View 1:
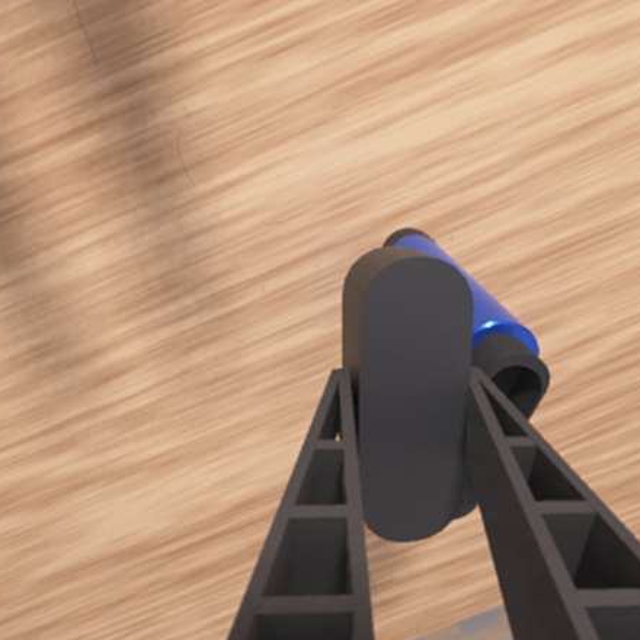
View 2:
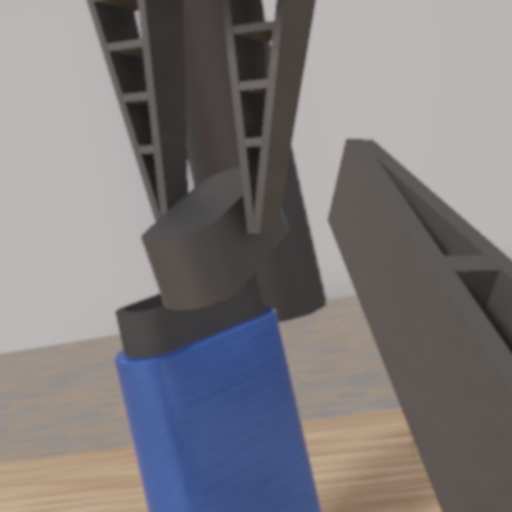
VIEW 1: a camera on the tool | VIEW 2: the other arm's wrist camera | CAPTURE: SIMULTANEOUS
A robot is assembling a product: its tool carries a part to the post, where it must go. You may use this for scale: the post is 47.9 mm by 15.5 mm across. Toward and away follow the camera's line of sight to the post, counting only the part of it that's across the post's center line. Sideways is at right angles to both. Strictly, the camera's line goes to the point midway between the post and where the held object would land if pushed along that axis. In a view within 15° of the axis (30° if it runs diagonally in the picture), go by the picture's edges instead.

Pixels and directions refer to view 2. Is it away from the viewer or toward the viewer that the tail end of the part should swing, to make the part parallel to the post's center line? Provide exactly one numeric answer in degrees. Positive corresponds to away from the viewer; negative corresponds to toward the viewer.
8
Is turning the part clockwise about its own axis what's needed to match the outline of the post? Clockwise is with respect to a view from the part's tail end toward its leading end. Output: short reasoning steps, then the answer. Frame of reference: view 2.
Across its leading end, its midline runs from (194, 269) to (265, 259)
Matched to the post, that would run from (202, 263) to (257, 266)
So it's rolled about 22° anticlockwise
Answer: Yes
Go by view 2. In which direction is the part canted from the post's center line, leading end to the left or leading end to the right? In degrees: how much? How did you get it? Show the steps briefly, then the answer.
Leading end at (229, 264)
10 mm back along its center line: (216, 227)
If it were straight, that would be at (220, 225)
The difference has a component of 4.4 px to the left
At about 4.08 px/mm, that's 4.4 / 4.08 = 1.1 mm
Its tail end leans asin(1.1 / 10) = 6° that way, so its leading end points to the right
Answer: 6° right
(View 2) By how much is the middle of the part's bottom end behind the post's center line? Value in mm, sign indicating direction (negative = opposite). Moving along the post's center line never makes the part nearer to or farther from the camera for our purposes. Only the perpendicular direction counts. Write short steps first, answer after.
View 2: leading end at (229, 264), post at (186, 290)
View 1: leading end at (389, 376), post at (483, 442)
Let g be the gap along the axis, d the offset away from view 2's camera, and s the offset to the right in view 2
s ≈ 12.3 mm
In view 2 it looks 4.2 mm out along the axis: 0.98 g + 0.2 d = 4.2
In view 1 it looks -19.9 mm out along the axis: 0.64 g + 0.76 d - 0.08 s = -19.9
Solving: g = 11.3 mm, d = -34.4 mm
Answer: -34.4
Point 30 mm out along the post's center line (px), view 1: (539, 531)
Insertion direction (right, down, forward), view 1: [-0.13, -0.38, 0.92]
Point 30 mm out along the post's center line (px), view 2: (163, 186)
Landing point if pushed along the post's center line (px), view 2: (239, 309)
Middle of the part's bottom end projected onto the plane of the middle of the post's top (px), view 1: (378, 352)
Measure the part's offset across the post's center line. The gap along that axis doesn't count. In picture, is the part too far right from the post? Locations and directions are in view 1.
No
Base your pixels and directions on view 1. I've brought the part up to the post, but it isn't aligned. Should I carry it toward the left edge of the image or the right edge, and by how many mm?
The right edge, 10.9 mm
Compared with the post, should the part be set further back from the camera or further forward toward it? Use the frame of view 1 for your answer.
Further back
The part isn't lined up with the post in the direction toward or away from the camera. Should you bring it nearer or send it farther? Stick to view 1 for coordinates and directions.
Farther
